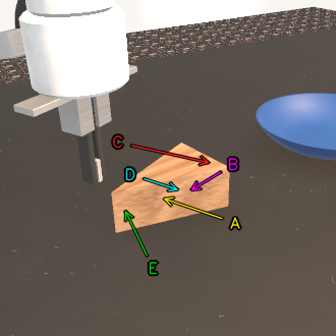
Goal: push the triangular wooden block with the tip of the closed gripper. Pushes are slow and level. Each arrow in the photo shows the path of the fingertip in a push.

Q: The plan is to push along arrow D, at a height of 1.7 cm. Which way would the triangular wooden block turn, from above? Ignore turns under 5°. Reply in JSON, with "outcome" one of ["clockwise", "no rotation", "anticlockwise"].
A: {"outcome": "no rotation"}
